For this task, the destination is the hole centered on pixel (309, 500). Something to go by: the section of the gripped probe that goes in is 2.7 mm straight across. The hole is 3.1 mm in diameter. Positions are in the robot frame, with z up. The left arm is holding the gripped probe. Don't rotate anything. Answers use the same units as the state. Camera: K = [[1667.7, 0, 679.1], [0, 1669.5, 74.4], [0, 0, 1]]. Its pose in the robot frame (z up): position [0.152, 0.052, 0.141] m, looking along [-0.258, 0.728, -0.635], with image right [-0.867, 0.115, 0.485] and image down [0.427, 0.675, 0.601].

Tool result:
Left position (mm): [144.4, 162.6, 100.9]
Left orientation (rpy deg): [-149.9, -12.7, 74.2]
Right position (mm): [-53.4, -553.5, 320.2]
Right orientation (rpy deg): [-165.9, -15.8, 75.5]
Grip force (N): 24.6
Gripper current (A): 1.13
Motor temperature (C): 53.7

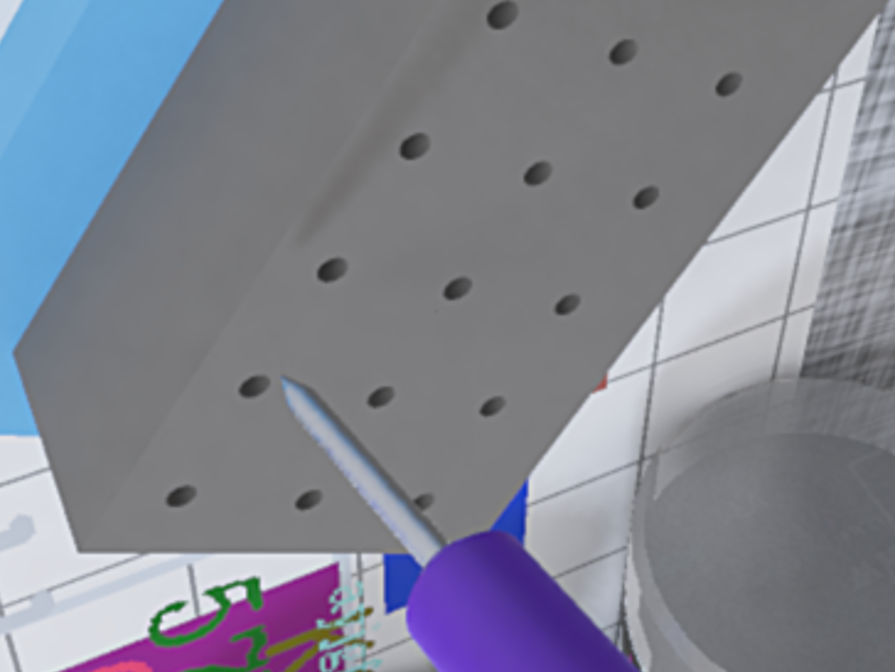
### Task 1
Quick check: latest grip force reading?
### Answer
24.6 N
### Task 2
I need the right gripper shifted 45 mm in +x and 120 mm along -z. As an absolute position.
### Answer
[-8.4, -553.5, 200.2]
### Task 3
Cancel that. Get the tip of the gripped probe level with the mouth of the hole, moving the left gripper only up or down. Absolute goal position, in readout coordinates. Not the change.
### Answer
[144.4, 162.6, 92.2]
